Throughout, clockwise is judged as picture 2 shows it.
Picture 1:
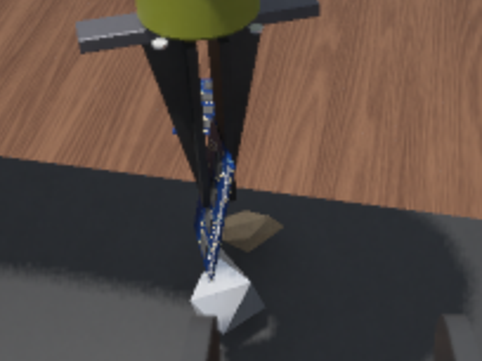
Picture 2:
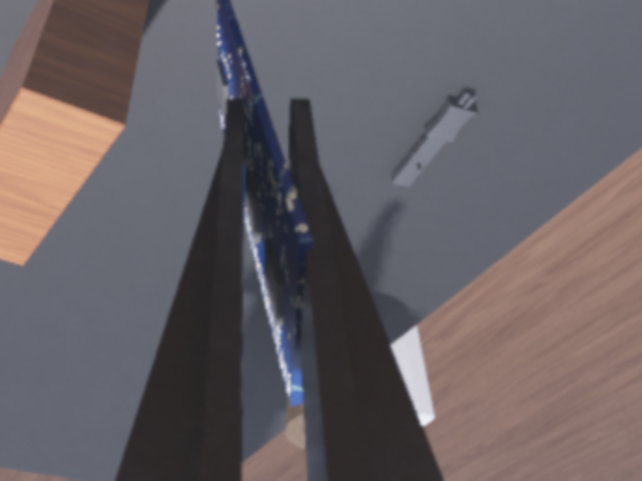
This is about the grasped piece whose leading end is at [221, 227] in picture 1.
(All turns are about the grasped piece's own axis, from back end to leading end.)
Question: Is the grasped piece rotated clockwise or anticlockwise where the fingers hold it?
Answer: anticlockwise

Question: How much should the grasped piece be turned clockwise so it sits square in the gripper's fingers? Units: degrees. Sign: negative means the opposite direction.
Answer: +12
